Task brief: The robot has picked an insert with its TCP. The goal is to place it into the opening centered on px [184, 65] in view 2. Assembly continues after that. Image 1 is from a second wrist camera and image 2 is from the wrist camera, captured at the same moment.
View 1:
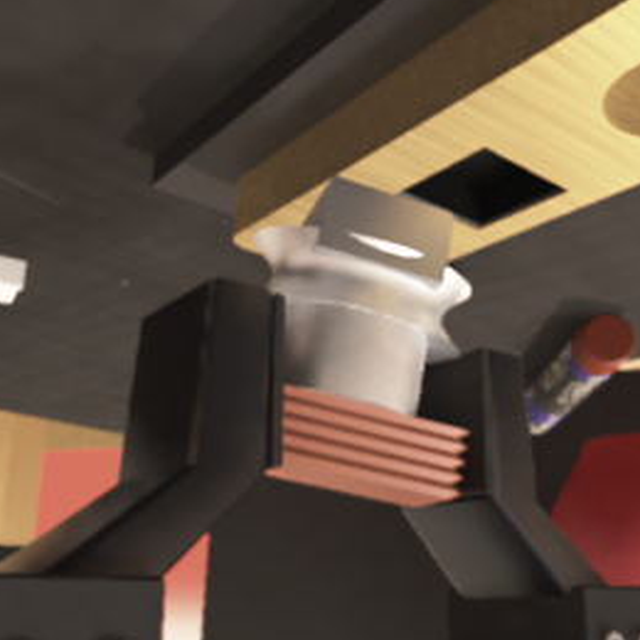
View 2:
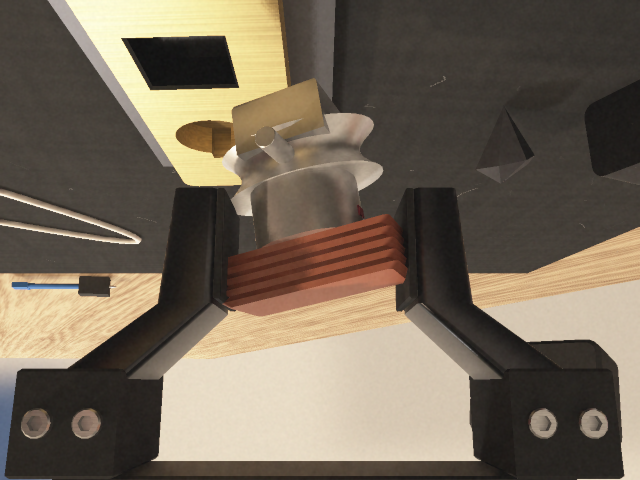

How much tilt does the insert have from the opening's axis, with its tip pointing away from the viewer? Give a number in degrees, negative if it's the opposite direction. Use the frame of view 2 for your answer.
+5

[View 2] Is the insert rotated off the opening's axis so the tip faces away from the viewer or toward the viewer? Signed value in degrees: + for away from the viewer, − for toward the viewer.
+5

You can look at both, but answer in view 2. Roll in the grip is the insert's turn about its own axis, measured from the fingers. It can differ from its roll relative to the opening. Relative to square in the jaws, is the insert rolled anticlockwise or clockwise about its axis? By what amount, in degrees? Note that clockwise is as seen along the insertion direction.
21 degrees anticlockwise

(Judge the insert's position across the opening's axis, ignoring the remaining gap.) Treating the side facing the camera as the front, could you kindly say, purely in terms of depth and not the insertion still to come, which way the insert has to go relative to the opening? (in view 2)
Toward the back

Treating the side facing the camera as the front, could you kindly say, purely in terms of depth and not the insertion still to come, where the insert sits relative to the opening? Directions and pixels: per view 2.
In front of it

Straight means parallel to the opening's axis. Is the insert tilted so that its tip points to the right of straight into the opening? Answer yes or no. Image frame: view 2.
no

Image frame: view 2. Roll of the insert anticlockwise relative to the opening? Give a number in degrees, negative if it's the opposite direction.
+21

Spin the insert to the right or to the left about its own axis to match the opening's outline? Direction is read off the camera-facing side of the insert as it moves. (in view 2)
Right

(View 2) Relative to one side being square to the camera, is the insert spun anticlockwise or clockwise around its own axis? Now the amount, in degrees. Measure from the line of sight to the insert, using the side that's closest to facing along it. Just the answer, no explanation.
19 degrees anticlockwise

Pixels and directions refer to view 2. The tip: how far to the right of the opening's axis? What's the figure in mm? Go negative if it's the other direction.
+22.1

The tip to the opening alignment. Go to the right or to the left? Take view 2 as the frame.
Left
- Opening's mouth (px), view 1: (481, 192)
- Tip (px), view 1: (373, 219)
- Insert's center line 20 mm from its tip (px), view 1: (349, 346)
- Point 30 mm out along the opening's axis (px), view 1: (481, 366)
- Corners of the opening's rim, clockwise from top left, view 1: (399, 194), (484, 149), (564, 191), (478, 228)
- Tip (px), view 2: (291, 112)
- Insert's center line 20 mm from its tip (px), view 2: (305, 200)
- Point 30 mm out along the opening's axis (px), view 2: (180, 198)
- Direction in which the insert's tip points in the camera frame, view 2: [-0.15, -0.94, 0.31]
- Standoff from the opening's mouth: 12.1 mm
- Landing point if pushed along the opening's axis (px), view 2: (290, 60)
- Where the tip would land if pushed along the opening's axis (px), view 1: (375, 145)

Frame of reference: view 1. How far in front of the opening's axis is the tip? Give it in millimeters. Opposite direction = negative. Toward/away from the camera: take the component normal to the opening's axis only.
+15.0

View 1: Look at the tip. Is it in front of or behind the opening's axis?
In front
